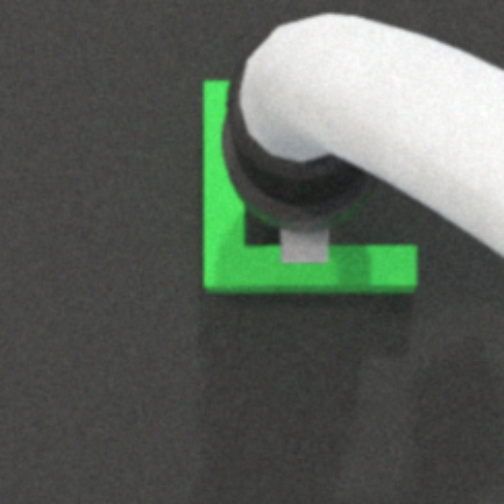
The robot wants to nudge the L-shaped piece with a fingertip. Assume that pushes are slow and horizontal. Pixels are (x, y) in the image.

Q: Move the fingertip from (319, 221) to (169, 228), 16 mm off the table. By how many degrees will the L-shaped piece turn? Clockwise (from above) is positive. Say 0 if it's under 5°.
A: 0
